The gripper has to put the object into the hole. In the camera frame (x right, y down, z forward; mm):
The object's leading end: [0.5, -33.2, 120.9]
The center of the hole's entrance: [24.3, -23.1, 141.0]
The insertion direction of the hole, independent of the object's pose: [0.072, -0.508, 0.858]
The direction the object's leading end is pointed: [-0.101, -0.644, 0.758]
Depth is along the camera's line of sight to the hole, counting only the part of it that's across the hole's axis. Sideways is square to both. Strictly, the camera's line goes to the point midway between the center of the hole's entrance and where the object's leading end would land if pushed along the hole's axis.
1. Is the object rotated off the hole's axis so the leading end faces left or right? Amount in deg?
9° left

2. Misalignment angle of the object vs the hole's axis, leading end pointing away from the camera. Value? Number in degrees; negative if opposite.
-11

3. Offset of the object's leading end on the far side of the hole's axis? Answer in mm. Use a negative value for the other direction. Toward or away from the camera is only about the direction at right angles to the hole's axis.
-21

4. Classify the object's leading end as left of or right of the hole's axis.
left
